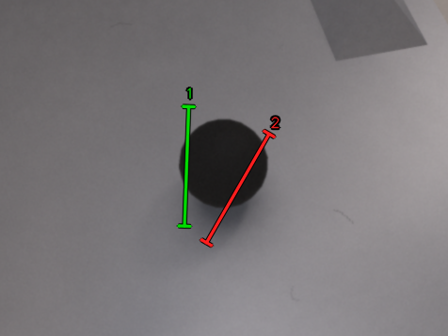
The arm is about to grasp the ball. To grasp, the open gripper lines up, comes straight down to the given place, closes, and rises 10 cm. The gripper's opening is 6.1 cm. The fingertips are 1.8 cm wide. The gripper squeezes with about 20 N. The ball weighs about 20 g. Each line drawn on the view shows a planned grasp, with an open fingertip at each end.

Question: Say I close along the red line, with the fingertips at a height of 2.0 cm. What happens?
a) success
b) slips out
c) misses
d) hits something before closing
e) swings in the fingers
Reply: a
